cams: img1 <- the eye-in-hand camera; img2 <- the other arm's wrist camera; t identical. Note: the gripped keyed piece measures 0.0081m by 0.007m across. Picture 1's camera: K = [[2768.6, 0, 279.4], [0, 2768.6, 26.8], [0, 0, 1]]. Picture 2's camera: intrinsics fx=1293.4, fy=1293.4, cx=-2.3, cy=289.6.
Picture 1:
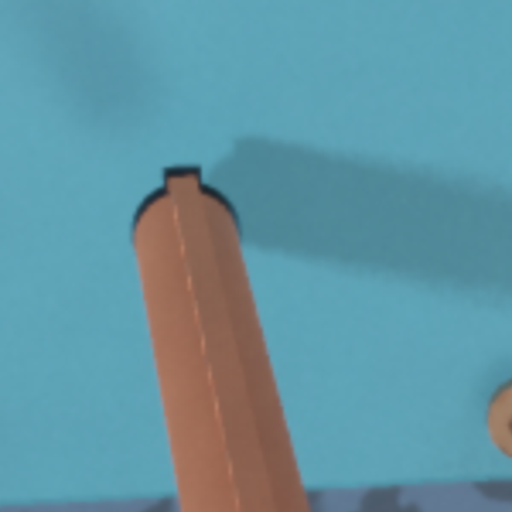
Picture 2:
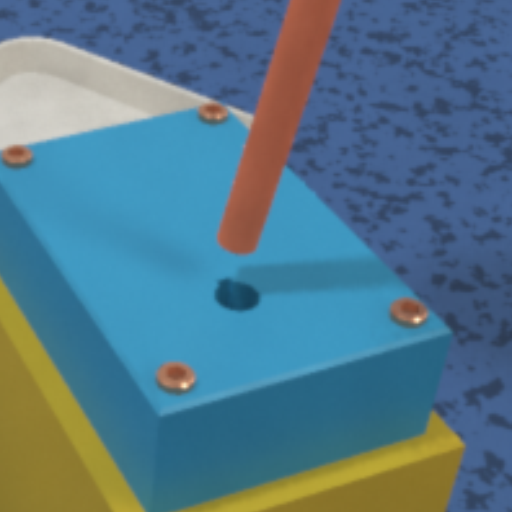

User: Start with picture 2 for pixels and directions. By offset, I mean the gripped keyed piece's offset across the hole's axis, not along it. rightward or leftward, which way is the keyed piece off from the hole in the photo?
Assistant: leftward
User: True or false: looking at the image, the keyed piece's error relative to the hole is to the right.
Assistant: False
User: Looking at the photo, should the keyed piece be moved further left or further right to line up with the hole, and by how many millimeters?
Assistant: Further right, 1.3 mm
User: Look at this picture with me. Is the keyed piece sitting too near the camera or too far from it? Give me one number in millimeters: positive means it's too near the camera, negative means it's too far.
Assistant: -2.8 mm
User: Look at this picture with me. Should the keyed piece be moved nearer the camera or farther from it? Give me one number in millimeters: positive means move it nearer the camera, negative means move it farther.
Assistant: +2.8 mm
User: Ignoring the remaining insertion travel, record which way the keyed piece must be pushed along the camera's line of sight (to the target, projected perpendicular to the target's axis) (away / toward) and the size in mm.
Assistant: Toward, 2.8 mm
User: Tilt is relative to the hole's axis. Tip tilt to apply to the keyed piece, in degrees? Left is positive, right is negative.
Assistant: -8°
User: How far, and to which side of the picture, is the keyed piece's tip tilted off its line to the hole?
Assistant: 8° to the left
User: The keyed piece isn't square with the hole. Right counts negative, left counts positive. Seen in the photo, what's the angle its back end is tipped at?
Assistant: -8°
